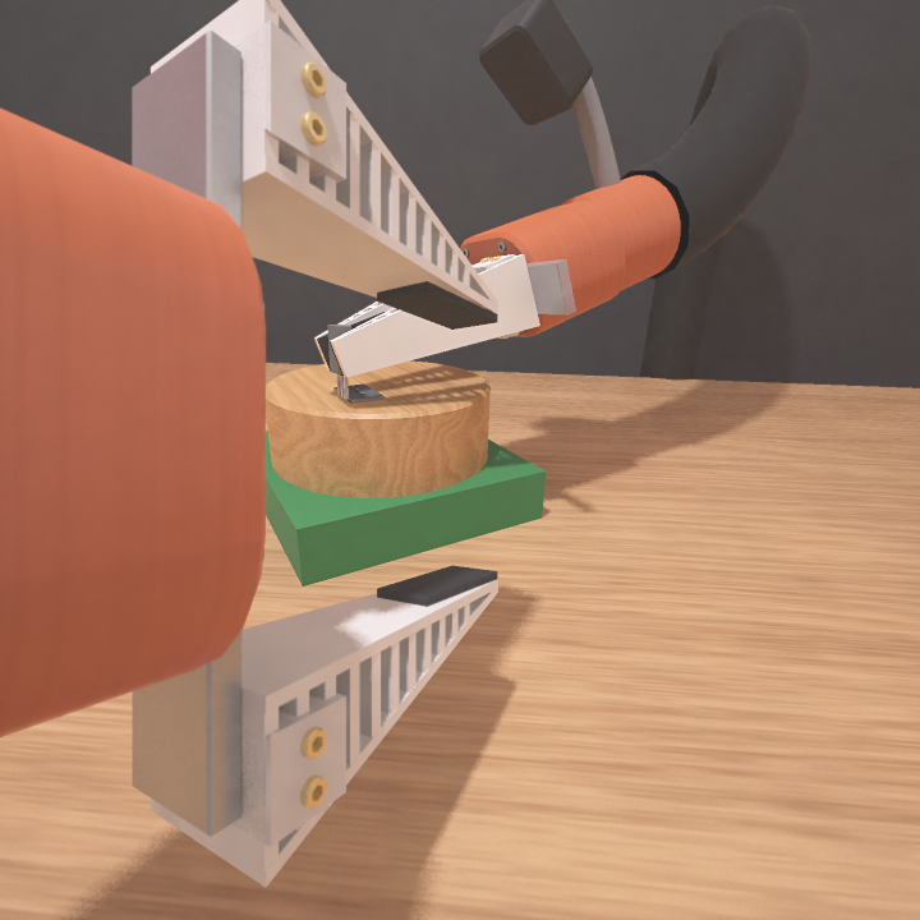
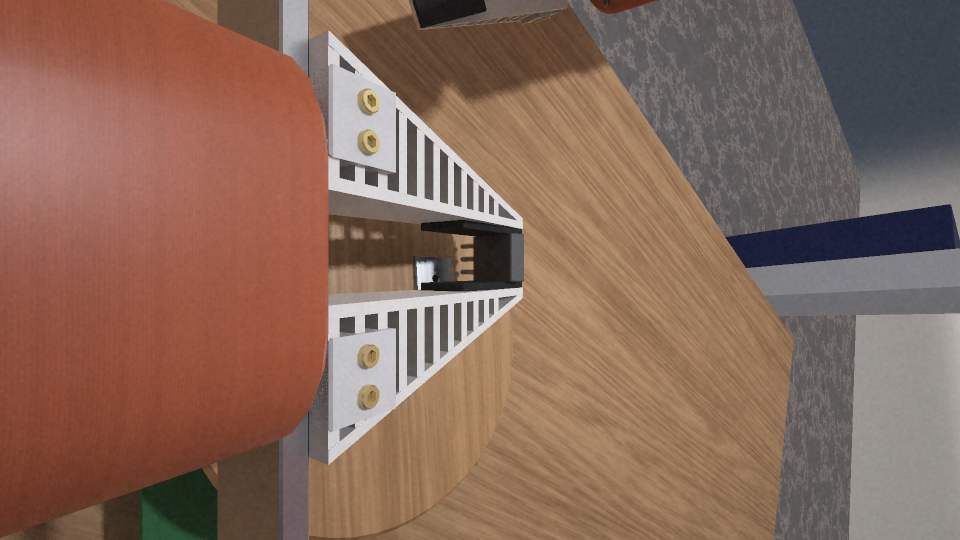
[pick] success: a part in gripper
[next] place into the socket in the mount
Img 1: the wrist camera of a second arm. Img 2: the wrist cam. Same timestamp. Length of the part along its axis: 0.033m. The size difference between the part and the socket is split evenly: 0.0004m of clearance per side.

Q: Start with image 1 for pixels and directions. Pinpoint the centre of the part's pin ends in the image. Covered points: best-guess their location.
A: [343, 397]
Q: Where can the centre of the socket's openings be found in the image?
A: [358, 391]
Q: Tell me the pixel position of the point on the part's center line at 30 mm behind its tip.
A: [339, 332]
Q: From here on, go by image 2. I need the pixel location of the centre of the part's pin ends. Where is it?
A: [462, 259]
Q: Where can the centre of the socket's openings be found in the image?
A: [436, 291]
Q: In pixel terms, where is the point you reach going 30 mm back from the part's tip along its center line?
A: [511, 257]
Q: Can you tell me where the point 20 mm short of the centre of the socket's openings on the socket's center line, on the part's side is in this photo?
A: [468, 288]
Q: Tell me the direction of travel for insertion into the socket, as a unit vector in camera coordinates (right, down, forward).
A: [-0.64, 0.10, 0.76]
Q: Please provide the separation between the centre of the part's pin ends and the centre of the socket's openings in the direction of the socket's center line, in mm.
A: 1.4 mm
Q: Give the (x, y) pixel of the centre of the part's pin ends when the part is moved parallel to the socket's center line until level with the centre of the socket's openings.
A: [460, 259]
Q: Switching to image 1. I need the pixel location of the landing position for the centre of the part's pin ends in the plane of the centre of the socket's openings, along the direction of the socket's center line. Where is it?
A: [343, 400]
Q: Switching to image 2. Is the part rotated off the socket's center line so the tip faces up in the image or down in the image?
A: Up
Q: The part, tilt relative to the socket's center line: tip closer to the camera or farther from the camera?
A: Farther
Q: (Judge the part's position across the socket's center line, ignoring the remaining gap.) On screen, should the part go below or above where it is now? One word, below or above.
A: below
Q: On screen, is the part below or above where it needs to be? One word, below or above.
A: above
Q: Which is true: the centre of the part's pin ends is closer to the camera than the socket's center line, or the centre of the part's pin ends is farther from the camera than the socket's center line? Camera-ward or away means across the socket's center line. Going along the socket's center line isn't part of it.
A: Farther
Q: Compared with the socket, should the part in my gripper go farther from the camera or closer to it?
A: It should go closer to the camera.
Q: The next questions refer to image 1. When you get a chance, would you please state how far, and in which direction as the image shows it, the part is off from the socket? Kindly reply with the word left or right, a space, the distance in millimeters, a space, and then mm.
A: left 7.4 mm
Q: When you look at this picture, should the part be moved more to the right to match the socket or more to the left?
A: right
